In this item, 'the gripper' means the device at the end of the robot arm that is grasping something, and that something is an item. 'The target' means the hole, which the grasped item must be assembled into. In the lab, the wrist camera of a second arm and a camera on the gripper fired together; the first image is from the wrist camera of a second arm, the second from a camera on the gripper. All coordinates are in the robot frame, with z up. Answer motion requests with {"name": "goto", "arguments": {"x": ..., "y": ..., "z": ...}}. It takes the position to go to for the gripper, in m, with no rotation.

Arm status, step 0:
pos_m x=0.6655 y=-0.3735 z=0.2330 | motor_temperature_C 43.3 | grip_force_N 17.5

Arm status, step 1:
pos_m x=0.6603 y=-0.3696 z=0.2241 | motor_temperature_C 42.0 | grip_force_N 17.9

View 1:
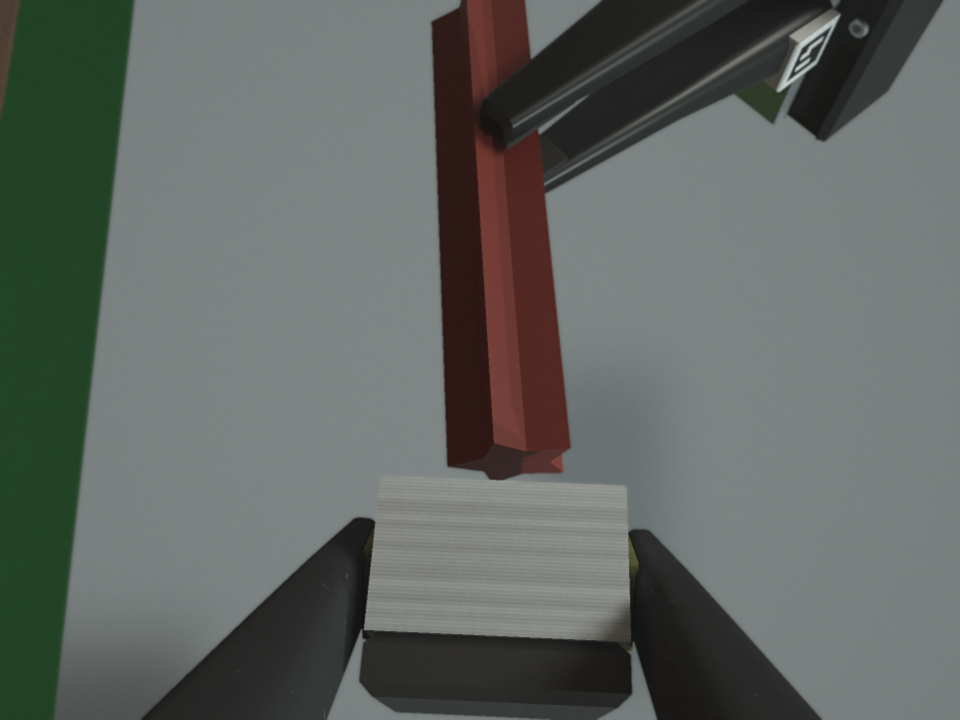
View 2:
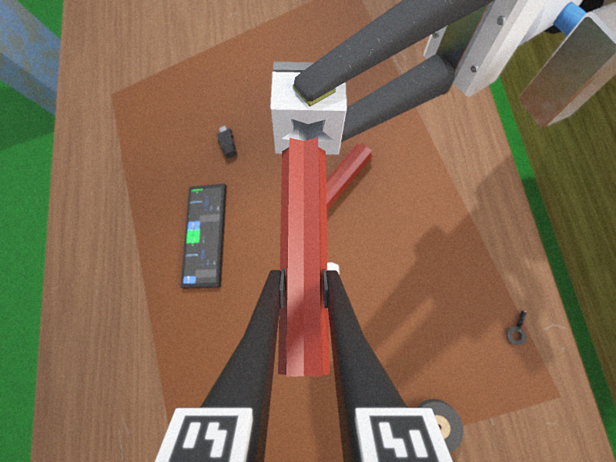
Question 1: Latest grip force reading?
17.9 N

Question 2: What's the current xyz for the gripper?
x=0.6603 y=-0.3696 z=0.2241
